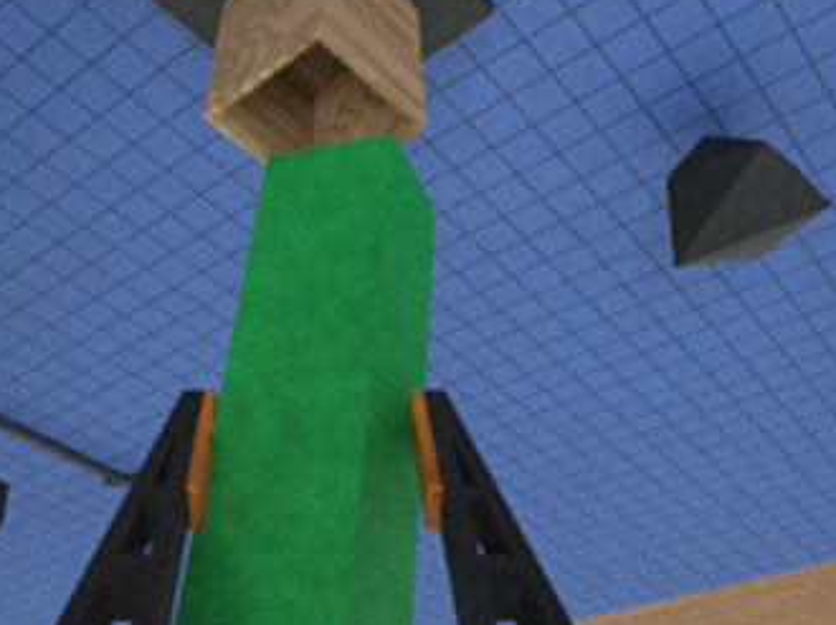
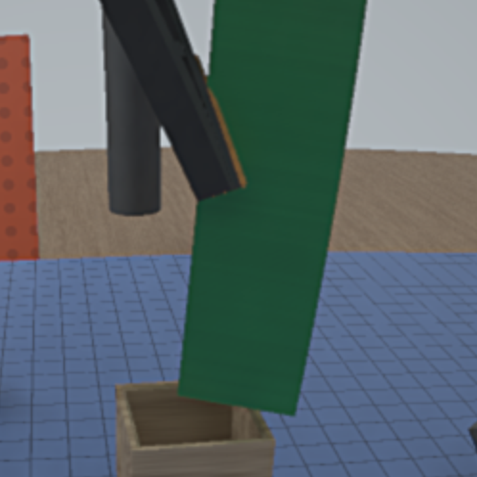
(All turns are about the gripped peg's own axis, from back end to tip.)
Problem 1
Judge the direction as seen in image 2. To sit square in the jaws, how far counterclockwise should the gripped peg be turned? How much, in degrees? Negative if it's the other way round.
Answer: -23
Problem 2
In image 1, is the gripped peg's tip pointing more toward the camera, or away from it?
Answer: Away
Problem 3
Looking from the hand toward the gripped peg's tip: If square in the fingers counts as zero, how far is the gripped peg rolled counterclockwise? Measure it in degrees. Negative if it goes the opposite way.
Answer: 23
